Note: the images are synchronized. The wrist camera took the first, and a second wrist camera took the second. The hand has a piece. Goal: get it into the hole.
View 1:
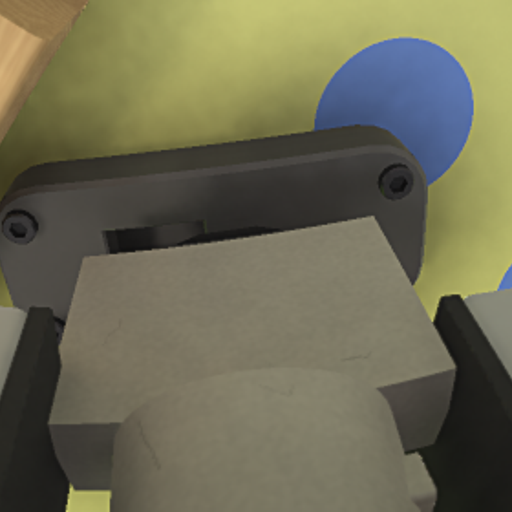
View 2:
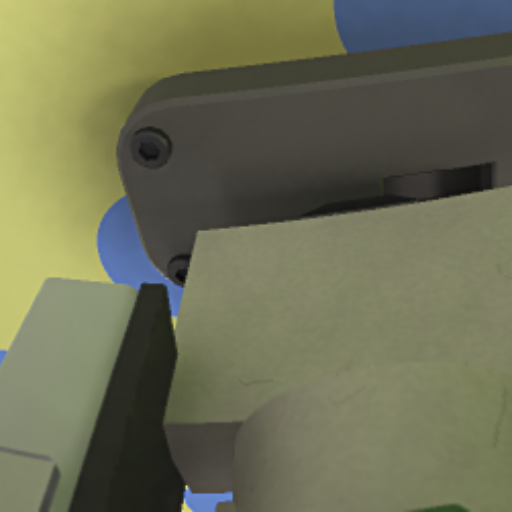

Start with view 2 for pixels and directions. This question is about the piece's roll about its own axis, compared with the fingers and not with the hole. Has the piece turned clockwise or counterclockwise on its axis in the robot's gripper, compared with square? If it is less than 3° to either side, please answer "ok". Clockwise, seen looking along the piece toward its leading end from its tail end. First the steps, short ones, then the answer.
Across its leading end, its midline runs from (329, 219) to (391, 210)
Square in the fingers, that would run from (329, 215) to (391, 214)
So it's rolled about 9° counterclockwise
=> Counterclockwise

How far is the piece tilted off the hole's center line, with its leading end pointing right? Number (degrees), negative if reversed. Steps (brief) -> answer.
Leading end at (360, 215)
30 mm back along its center line: (385, 404)
If it were straight, that would be at (383, 405)
The difference has a component of 1.9 px right
At about 11.53 px/mm, that's 1.9 / 11.53 = 0.2 mm
Its tail end leans asin(0.2 / 30) = 0° that way
=> 0

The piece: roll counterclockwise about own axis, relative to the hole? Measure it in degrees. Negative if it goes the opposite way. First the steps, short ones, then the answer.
Across its leading end, its midline runs from (329, 219) to (391, 210)
Matched to the hole, that would run from (329, 218) to (391, 210)
So it's rolled about 1° counterclockwise
=> 1

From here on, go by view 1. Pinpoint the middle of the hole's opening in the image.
(158, 253)

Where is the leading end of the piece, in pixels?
(230, 244)

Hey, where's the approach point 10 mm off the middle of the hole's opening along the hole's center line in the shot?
(155, 297)

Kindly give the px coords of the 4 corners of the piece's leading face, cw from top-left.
(199, 234), (256, 226), (259, 255), (204, 262)

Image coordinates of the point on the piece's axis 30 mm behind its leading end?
(250, 410)

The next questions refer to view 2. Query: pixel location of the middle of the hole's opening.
(440, 201)

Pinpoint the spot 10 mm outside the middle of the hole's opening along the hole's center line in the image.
(456, 250)

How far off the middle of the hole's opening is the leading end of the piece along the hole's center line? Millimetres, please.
0.2 mm

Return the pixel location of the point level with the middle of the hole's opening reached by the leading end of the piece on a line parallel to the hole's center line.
(360, 214)

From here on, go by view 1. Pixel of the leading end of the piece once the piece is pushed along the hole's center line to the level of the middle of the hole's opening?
(229, 244)
